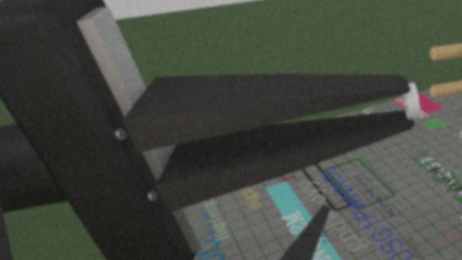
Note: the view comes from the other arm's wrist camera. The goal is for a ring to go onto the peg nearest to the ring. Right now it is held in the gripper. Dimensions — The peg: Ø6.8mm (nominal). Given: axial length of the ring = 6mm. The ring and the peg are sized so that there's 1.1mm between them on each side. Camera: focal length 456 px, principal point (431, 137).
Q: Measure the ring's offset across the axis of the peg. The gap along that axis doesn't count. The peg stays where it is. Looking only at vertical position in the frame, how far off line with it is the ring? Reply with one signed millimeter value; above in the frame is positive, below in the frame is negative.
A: -2.9 mm
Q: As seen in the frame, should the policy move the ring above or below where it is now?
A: Above
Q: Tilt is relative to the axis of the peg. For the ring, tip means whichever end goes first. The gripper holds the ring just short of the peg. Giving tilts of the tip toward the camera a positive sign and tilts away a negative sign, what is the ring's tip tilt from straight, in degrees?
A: +11.3°
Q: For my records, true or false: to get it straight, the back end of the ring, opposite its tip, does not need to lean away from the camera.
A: True
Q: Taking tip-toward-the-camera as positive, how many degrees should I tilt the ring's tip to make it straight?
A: -11.3 degrees
